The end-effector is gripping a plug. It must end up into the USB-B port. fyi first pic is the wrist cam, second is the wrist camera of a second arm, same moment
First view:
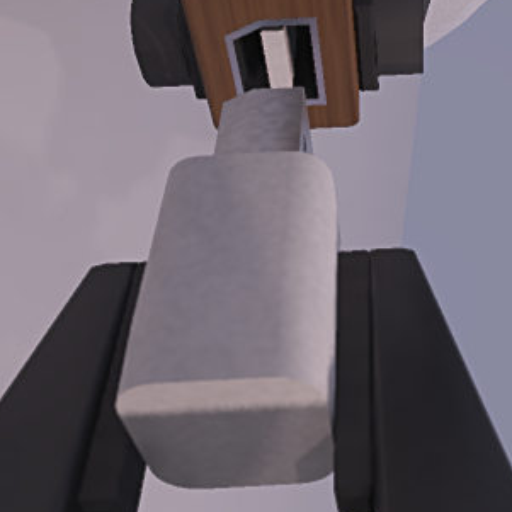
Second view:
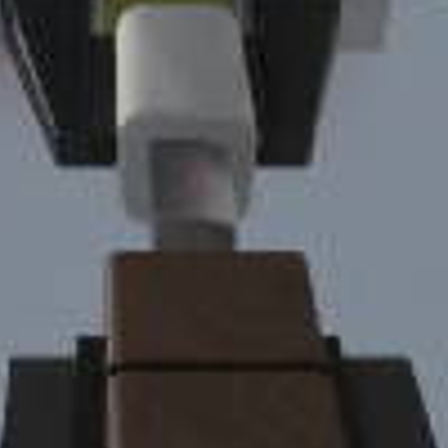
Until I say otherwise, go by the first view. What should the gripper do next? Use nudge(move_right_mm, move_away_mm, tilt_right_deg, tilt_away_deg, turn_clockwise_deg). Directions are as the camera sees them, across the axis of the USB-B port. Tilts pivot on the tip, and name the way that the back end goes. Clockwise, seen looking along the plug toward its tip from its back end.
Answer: nudge(0.0, 0.0, 0, 0, 0)
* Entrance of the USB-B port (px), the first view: (276, 64)
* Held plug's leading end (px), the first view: (269, 125)
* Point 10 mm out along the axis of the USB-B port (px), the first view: (269, 124)
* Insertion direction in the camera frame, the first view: [-0.05, -0.75, 0.66]
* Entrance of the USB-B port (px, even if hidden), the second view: (202, 329)
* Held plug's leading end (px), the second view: (194, 252)
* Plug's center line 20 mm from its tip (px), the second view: (182, 125)
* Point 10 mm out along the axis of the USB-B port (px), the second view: (194, 252)
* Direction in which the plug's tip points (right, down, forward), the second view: [0.00, 0.52, -0.85]
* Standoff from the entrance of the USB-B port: 10.1 mm
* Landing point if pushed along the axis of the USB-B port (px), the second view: (202, 329)
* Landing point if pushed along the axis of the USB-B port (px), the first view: (276, 64)
